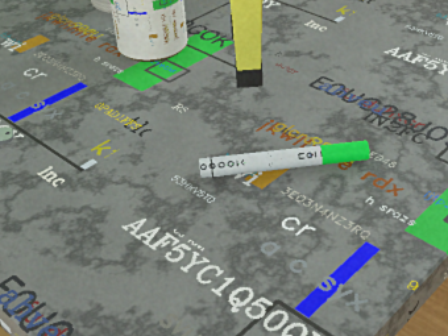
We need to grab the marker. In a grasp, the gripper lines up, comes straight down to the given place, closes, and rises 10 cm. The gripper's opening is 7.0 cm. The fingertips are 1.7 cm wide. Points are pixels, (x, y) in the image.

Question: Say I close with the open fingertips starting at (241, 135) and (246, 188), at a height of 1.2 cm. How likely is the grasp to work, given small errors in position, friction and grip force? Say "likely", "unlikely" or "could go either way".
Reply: could go either way
